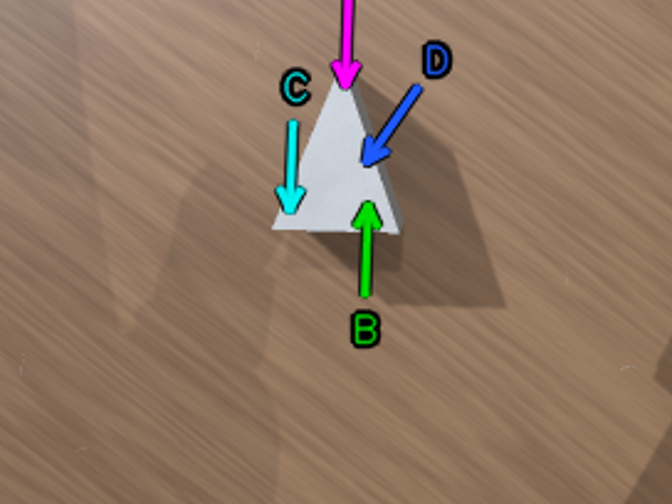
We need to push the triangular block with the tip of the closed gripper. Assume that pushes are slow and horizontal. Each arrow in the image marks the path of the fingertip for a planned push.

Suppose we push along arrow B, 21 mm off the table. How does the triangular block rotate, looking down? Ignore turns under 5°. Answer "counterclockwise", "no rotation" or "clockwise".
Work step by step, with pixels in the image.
The push goes from [365, 294] to [368, 205].
In the image, it goes mostly up.
The center of mass is at [343, 172].
The push's line passes right of the center of mass.
Pushing up, right of the center of mass, turns it counterclockwise.
Answer: counterclockwise
